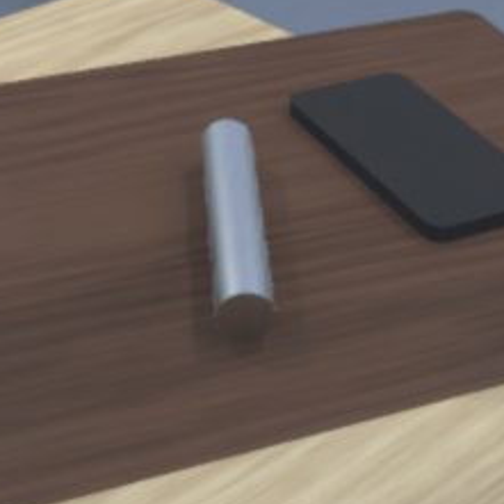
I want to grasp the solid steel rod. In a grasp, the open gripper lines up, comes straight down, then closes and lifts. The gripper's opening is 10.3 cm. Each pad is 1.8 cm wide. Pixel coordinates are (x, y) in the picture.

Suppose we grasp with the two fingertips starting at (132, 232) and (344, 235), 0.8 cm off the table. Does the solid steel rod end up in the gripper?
Yes
